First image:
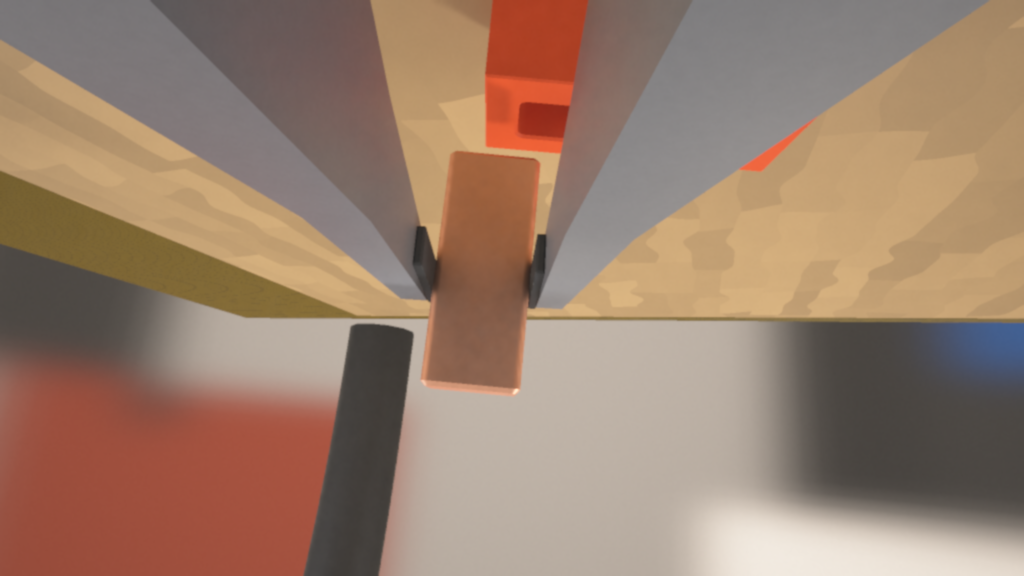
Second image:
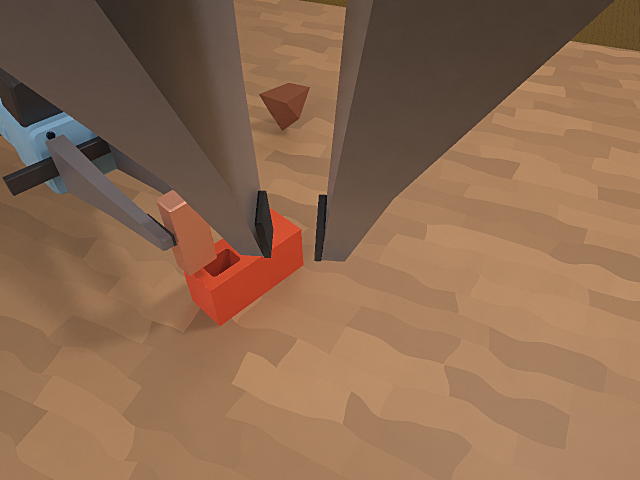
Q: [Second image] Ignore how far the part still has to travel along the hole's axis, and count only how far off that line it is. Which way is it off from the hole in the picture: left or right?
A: Left
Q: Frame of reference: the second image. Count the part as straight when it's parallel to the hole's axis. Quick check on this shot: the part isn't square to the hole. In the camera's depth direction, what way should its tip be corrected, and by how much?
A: Toward the camera, 2°
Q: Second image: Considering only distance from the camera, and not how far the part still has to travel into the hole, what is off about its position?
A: It is too close to the camera
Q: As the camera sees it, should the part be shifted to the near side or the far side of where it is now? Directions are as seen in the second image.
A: the far side
